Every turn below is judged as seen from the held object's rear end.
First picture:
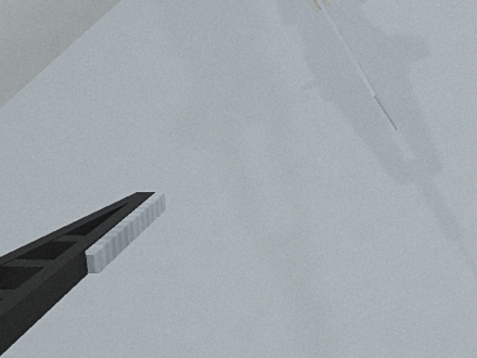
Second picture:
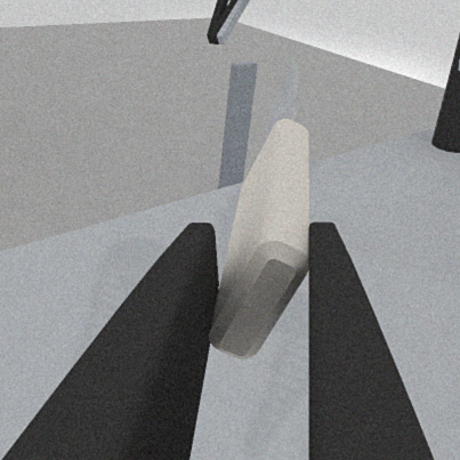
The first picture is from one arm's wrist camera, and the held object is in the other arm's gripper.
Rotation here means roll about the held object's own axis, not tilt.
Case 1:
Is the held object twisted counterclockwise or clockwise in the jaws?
clockwise
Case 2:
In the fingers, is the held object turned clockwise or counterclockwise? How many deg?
clockwise, 29°
